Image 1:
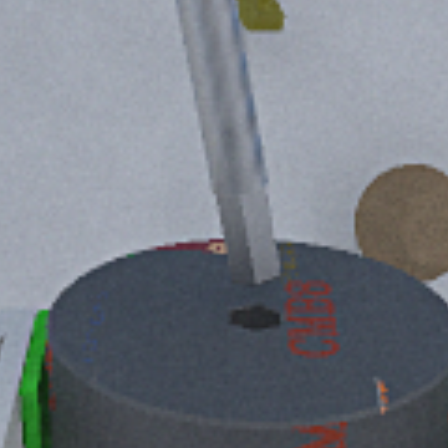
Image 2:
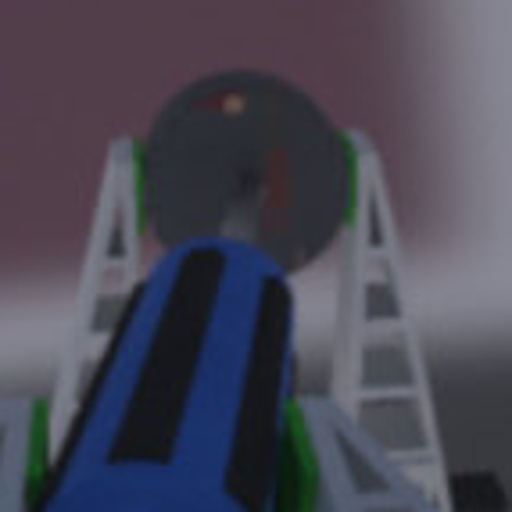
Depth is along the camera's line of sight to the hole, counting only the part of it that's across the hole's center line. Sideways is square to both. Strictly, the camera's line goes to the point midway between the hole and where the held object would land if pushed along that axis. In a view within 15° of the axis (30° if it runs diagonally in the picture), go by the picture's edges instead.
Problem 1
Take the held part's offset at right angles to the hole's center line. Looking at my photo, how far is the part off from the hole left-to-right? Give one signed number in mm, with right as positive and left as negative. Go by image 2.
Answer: +1.3 mm
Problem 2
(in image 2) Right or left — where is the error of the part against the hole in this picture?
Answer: Right
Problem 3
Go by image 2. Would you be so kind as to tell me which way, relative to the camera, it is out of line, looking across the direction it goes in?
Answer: Toward the camera
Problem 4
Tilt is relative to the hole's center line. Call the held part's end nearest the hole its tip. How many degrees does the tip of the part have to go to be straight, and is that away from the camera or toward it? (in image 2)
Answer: 5°, toward the camera
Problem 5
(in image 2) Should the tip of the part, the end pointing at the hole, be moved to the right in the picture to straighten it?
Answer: No
